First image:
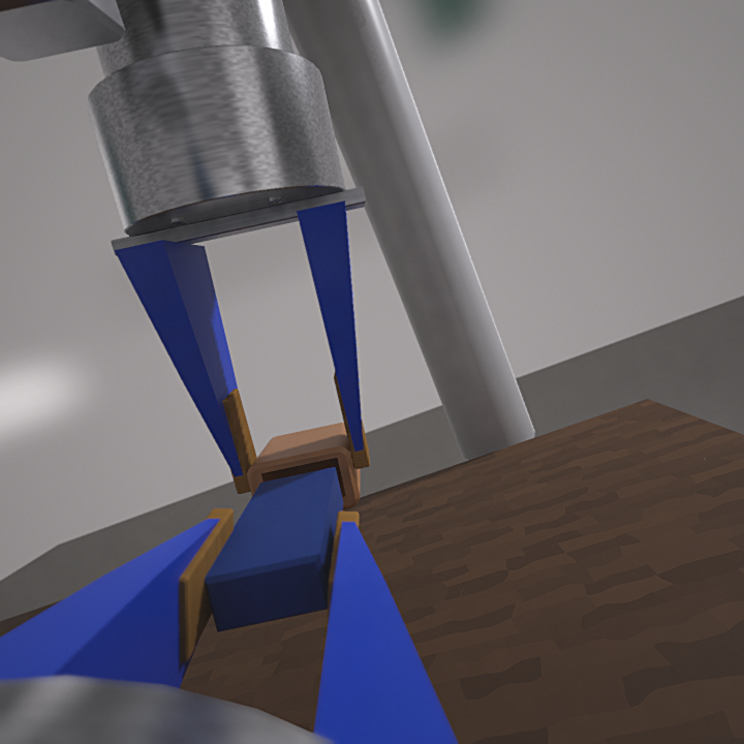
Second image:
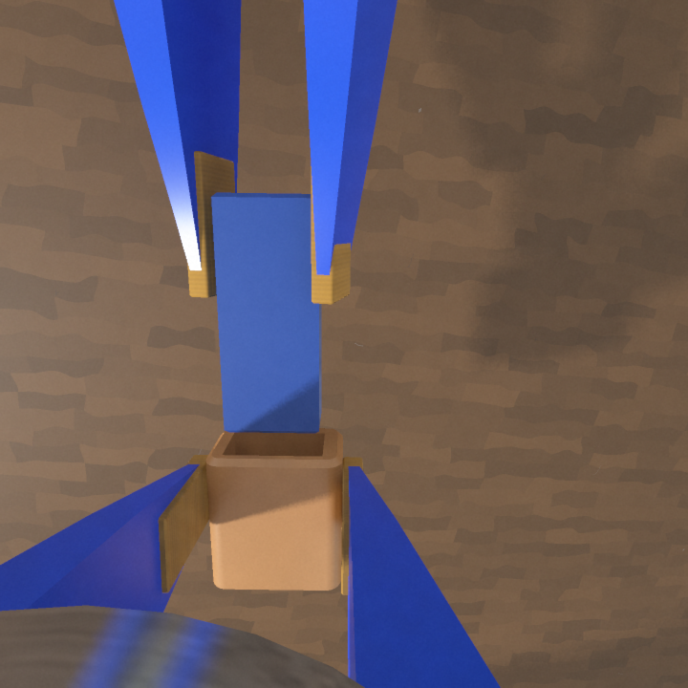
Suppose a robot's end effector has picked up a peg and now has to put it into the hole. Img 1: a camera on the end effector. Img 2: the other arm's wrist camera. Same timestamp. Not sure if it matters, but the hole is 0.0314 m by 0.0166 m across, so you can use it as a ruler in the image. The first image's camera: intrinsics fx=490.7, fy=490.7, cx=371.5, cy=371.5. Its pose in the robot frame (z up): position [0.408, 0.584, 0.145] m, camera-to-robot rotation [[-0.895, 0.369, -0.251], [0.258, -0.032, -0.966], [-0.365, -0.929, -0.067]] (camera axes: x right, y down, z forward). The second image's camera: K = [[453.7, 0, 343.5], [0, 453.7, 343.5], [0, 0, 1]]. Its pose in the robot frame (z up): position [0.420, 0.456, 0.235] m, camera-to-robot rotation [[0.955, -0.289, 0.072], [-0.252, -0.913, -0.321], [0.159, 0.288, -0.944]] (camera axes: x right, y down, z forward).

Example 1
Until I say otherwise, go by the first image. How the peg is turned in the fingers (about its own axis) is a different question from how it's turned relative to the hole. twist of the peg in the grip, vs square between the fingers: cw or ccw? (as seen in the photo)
ccw
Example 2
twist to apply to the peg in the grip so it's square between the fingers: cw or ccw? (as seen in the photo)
cw
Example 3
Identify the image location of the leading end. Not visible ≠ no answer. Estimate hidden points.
[302, 491]
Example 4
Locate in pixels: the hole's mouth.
[303, 484]
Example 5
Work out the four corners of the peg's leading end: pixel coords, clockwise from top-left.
[265, 483], [333, 469], [339, 499], [272, 513]
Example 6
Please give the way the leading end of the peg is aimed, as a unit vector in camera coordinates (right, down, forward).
[-0.02, -0.12, 0.99]
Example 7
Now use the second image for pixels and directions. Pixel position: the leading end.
[275, 424]
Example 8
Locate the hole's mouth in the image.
[276, 443]
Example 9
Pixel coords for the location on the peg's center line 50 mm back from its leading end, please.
[271, 270]
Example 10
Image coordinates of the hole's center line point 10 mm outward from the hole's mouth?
[275, 415]
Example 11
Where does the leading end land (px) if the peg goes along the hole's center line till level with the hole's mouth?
[275, 443]
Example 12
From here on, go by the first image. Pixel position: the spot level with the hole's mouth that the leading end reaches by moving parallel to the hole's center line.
[304, 485]
